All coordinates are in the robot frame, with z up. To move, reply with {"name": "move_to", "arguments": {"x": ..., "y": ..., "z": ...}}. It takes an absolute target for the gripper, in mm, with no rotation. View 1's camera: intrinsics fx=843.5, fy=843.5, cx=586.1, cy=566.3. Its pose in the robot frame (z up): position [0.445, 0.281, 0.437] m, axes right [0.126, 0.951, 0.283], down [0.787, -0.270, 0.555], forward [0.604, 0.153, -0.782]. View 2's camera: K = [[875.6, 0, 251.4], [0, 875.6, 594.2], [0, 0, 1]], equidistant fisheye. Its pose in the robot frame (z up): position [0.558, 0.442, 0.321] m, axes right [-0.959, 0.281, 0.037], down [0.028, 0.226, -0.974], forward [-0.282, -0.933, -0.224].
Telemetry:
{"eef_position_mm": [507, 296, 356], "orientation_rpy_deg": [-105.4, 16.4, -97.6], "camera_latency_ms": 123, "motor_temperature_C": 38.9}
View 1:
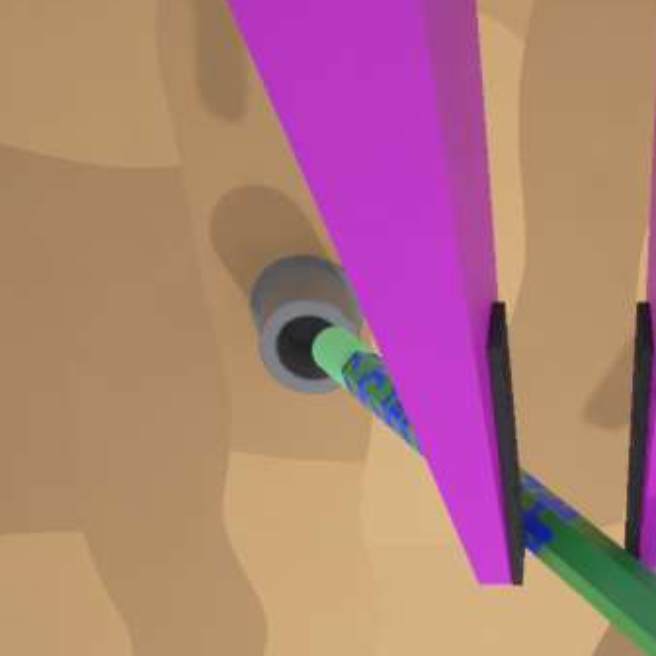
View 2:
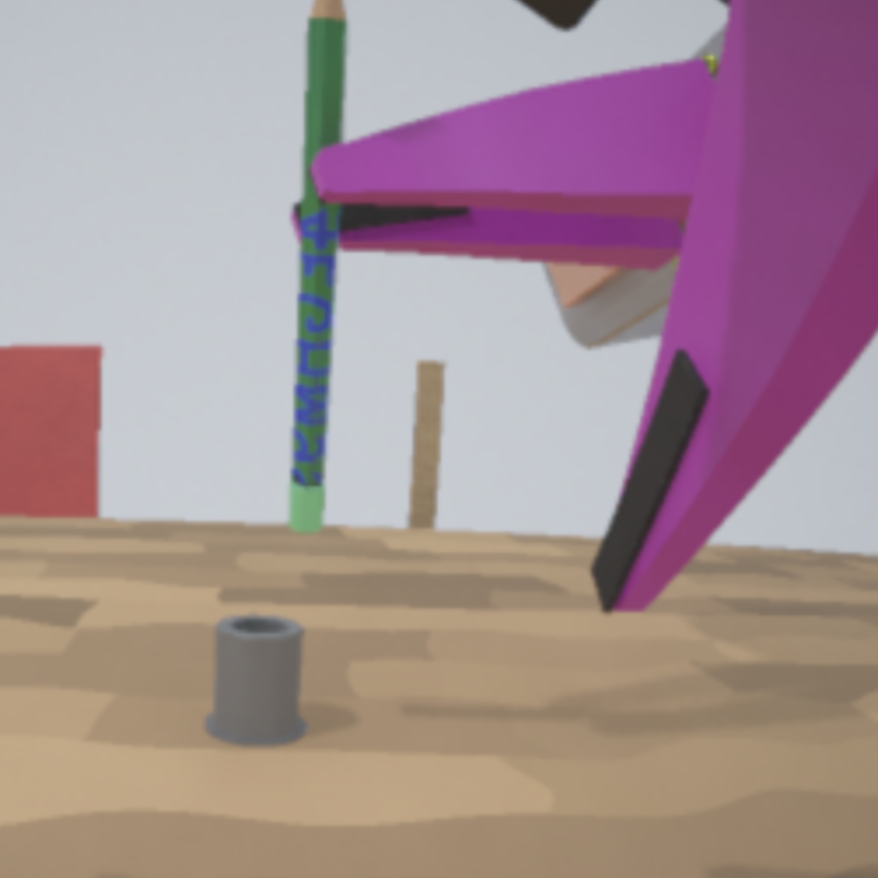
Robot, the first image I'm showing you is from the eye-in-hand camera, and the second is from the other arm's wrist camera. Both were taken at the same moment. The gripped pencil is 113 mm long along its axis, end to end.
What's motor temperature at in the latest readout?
38.9 C
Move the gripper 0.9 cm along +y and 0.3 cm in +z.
{"name": "move_to", "arguments": {"x": 507, "y": 305, "z": 359}}
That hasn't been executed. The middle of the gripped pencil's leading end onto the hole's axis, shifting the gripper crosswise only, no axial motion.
{"name": "move_to", "arguments": {"x": 514, "y": 291, "z": 356}}
